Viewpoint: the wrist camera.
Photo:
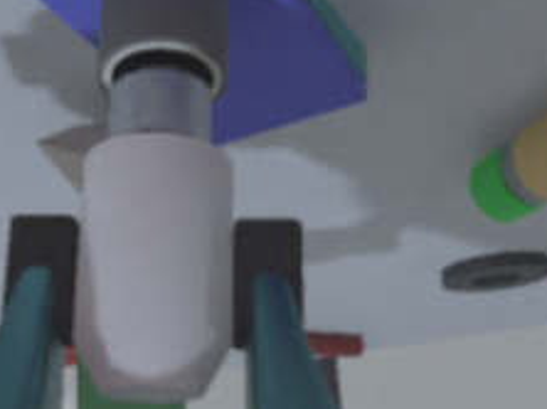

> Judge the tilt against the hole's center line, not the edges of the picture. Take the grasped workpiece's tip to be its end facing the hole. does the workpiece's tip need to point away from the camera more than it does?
yes
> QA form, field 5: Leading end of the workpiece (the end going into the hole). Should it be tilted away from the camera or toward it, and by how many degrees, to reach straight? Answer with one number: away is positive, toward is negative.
3.1°
